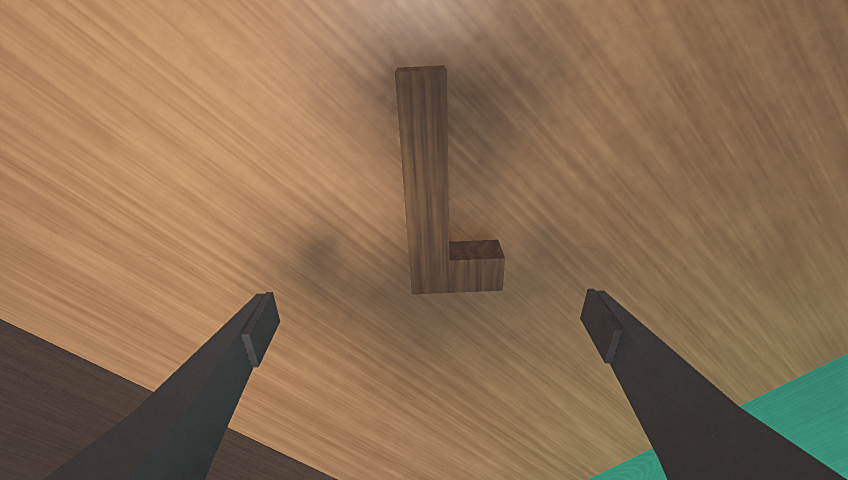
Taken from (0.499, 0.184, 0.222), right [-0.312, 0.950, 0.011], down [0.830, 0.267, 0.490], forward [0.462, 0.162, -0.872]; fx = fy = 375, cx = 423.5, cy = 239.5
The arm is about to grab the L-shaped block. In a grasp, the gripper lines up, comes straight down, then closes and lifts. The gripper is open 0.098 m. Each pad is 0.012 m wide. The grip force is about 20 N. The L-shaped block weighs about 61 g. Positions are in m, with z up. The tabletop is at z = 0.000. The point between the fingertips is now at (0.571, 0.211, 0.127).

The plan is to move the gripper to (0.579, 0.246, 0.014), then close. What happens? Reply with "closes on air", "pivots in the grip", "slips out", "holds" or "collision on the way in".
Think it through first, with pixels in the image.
Open fingertips: (395, 210) and (556, 208)
Their height above the table: 0.014 m
Way in: clear.
The fingers overlap it by 0.009 m from their tips.
Width at the pads: 0.024 m
Once gripped, the pads press on it head-on.
Weight: about 61 g
Center of mass: (437, 208), 0.006 m horizontally from the middle of where it's gripped
The pads can hold that.
Answer: holds

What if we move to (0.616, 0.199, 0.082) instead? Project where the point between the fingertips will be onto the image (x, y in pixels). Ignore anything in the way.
(372, 308)

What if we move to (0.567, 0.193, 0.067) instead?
(391, 201)

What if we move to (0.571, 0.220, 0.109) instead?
(450, 277)

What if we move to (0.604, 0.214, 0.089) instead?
(410, 306)

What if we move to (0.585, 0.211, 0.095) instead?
(418, 278)

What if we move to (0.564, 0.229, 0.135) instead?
(493, 319)

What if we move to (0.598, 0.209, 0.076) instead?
(404, 277)

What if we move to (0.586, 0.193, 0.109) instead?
(369, 293)
